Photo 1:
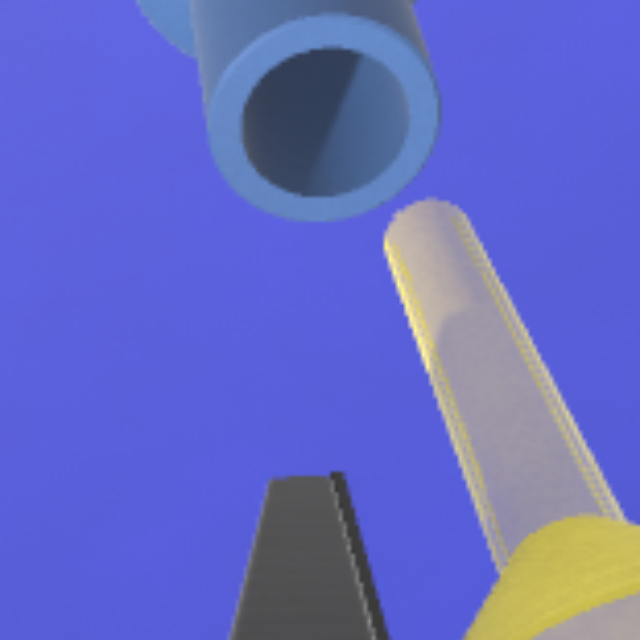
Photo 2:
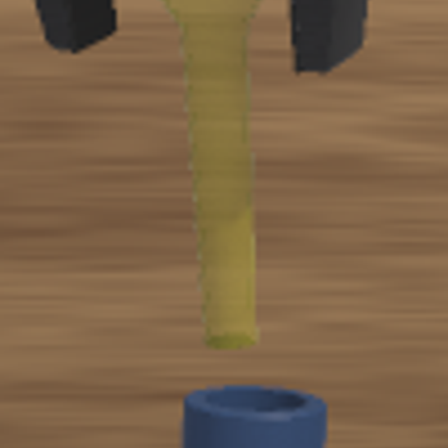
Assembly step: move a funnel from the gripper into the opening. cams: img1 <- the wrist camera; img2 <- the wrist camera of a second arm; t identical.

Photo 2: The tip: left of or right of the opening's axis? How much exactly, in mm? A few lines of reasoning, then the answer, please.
Tip at x=230, y=343, opening at x=255, y=400
Gap along the axis ≈ 5.9 mm
Pushed straight in, it lands at x=229, y=383
Its miss has a component of 26.6 px left
Scale that way ≈ 6.91 px/mm
Offset = 26.6 / 6.91 = 3.8 mm
Answer: Left, 3.8 mm

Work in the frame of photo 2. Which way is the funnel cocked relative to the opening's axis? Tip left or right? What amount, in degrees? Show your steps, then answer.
Tip at x=230, y=343
30 mm back along its center line: x=220, y=141
If it were straight, that would be at x=236, y=140
The difference has a component of 16.2 px left
At about 6.96 px/mm, that's 16.2 / 6.96 = 2.3 mm
Its rear end leans asin(2.3 / 30) = 4° that way, so its tip points right
Answer: Right, 4°

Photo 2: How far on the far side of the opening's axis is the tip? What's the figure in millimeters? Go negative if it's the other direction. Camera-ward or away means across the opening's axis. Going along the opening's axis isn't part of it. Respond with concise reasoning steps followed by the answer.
Photo 2: tip at x=230, y=343, opening at x=255, y=400
Photo 1: tip at x=427, y=238, opening at x=325, y=124
Let g be the gap along the axis, d the offset away from photo 2's camera, and s the offset to the right in photo 2
s ≈ -3.9 mm
In photo 2 it looks 8.2 mm out along the axis: 0.98 g + 0.21 d = 8.2
In photo 1 it looks 11.7 mm out along the axis: 0.51 g + 0.83 d + 0.2 s = 11.7
Solving: g = 5.9 mm, d = 11.4 mm
Answer: +11.4

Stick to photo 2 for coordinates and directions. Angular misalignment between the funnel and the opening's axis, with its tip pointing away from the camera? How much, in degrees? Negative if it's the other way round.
+2
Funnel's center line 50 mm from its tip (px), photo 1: x=586, y=602
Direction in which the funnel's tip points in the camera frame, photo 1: [-0.13, -0.61, 0.78]
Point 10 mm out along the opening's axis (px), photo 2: x=257, y=330
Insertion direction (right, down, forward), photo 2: [-0.02, 0.94, 0.33]
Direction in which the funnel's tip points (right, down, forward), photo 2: [0.06, 0.93, 0.36]
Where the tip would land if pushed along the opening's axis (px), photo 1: x=416, y=202
